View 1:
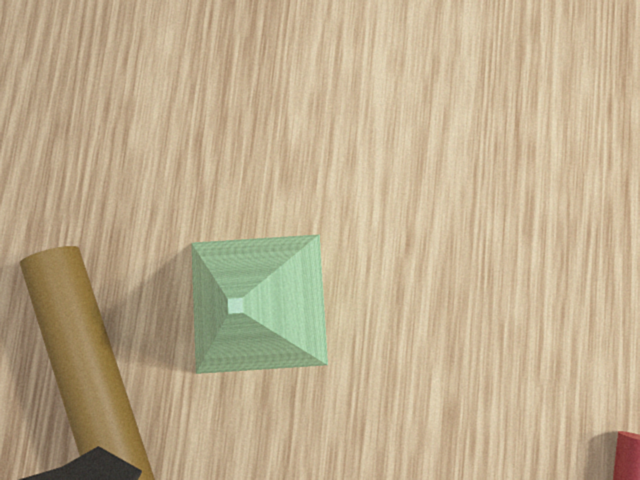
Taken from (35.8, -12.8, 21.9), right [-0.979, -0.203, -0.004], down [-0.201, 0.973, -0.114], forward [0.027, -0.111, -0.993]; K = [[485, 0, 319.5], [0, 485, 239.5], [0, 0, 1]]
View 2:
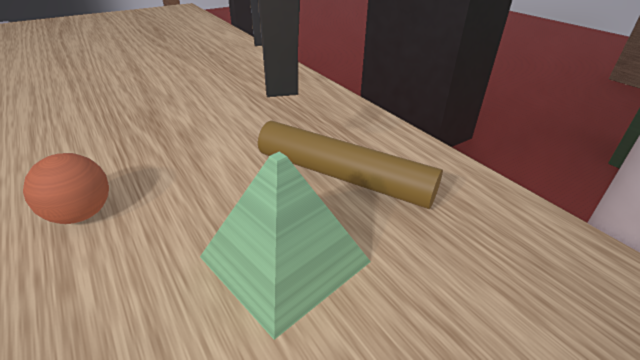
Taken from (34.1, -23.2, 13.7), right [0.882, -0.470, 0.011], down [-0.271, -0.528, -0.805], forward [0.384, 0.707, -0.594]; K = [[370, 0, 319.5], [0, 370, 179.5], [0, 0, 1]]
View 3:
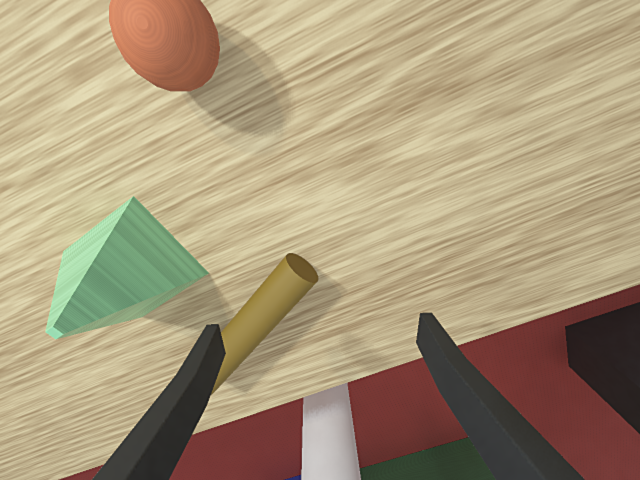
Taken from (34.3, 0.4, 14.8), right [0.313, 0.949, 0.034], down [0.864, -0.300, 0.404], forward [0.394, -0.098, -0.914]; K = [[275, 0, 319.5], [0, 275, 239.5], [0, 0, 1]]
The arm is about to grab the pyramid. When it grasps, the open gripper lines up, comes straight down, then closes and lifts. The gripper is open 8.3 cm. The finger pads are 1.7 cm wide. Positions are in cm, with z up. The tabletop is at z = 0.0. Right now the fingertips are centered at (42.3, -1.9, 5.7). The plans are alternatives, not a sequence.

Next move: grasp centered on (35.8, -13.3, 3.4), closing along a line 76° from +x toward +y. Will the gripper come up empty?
Yes.

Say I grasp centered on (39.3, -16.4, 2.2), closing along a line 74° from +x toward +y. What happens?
A finger hits the pyramid on the way in.
